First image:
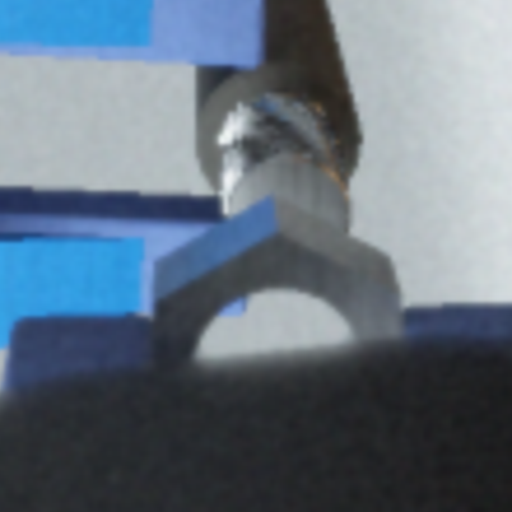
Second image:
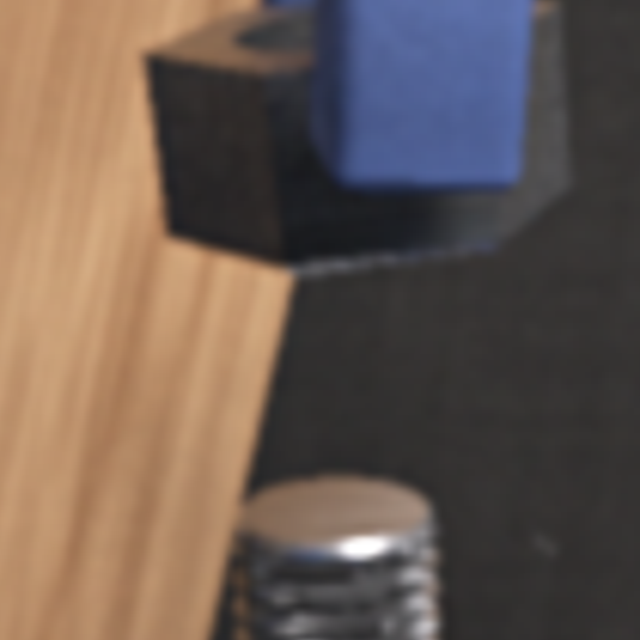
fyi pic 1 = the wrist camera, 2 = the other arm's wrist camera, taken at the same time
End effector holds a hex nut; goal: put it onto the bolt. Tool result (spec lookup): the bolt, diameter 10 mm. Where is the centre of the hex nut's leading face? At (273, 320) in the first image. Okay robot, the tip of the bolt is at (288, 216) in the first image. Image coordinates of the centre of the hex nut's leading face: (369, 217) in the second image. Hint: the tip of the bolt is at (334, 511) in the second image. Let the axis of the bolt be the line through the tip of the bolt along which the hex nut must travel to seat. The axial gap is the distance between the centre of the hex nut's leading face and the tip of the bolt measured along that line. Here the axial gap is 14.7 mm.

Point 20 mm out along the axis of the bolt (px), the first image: (303, 330)
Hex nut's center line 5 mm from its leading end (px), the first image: (276, 347)
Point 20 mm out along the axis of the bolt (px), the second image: (324, 94)
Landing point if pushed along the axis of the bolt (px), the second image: (375, 521)
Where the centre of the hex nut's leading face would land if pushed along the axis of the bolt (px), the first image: (265, 237)
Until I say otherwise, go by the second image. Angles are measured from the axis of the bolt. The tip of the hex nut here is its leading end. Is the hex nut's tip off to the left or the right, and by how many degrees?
The right, 4°
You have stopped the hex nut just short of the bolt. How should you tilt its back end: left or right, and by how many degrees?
Right, 4°
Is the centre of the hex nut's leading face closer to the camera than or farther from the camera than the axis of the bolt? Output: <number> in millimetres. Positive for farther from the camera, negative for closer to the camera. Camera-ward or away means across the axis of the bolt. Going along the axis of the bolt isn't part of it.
-1.6
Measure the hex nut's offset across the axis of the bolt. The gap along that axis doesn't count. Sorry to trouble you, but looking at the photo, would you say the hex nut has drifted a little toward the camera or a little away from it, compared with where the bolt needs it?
toward
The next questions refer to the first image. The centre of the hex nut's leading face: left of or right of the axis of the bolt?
Left
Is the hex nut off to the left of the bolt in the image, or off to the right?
It's off to the left.
